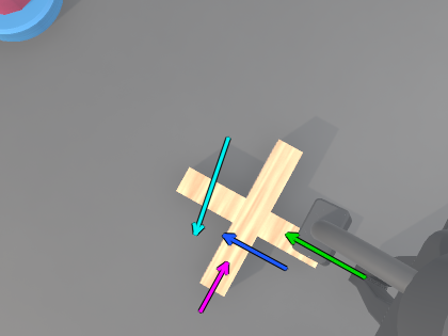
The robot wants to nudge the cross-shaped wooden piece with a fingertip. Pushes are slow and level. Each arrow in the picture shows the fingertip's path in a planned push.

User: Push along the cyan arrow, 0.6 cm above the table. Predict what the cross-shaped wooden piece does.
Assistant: It slides, and turns counterclockwise by about 40° (seen from above).
